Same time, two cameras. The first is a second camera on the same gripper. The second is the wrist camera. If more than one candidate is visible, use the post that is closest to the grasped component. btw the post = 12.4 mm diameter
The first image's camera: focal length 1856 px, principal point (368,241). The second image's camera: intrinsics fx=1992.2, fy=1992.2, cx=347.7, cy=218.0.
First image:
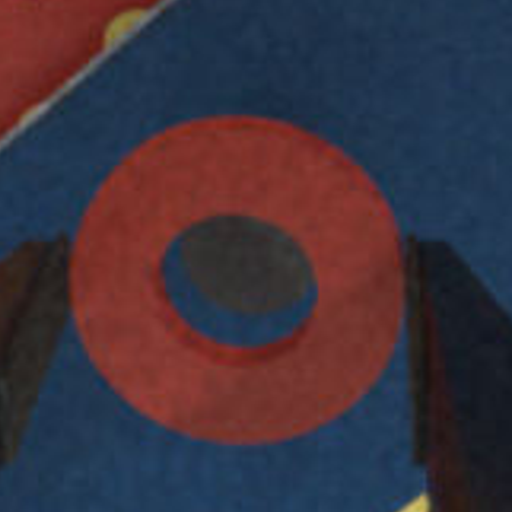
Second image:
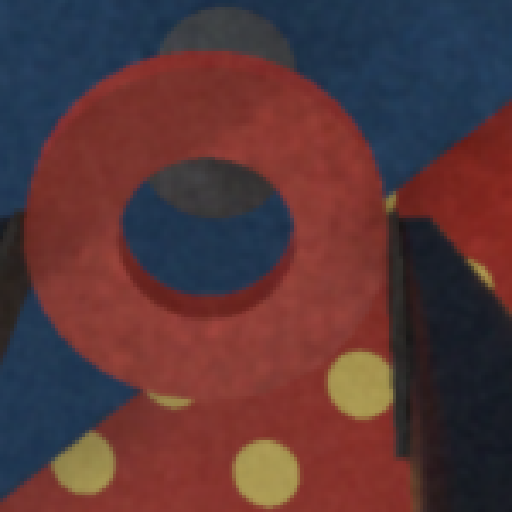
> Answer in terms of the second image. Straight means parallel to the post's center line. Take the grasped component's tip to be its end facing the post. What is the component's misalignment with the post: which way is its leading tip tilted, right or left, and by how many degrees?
Left, 3 degrees
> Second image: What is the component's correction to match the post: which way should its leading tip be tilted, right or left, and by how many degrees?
Right, 3 degrees
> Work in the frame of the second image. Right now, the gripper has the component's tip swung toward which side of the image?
Left
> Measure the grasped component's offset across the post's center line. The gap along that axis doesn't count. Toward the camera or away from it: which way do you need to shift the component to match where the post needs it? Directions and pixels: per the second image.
Toward
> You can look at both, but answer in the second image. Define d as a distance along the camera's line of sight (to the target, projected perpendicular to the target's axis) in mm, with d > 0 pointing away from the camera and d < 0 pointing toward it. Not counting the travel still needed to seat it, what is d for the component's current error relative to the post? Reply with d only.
2
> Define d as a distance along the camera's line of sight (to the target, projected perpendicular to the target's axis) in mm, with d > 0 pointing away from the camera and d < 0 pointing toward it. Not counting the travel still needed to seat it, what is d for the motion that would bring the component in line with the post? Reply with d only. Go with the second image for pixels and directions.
-2
